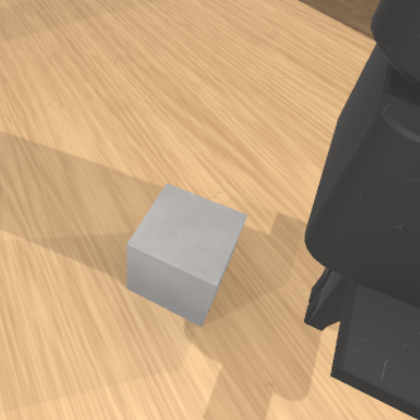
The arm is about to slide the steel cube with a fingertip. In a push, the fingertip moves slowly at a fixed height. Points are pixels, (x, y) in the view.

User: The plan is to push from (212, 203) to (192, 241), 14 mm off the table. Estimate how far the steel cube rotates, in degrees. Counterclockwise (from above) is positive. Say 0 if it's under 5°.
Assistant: 0
